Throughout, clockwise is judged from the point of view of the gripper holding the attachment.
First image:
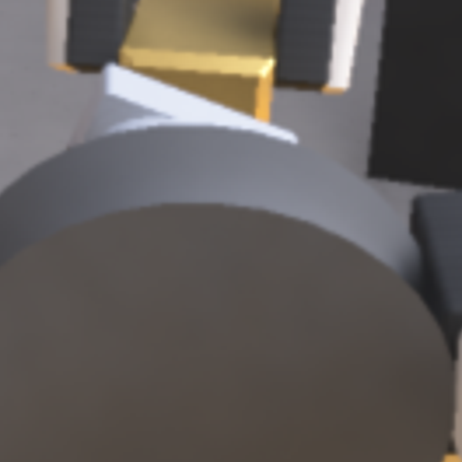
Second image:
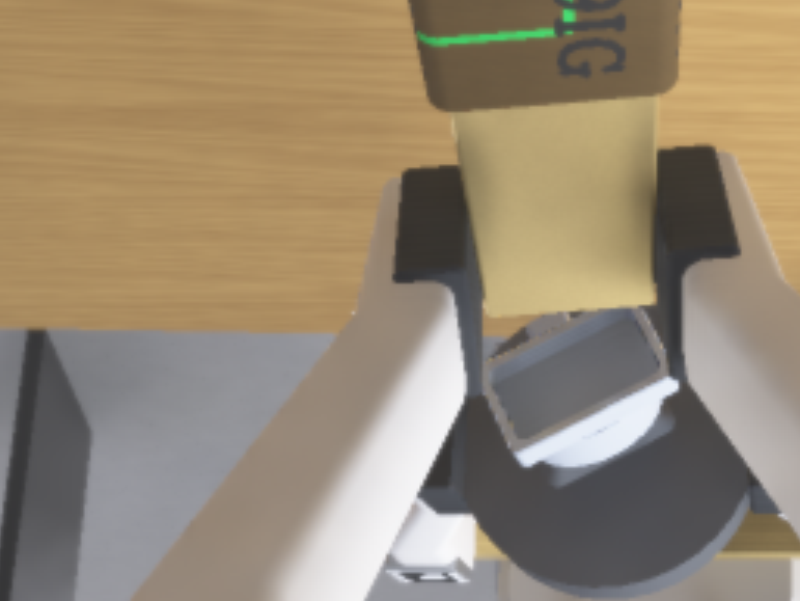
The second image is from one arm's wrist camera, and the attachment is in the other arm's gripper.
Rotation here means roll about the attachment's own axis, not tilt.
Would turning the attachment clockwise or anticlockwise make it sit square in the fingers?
Anticlockwise
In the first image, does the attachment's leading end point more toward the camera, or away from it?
Away
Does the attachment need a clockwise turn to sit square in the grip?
No
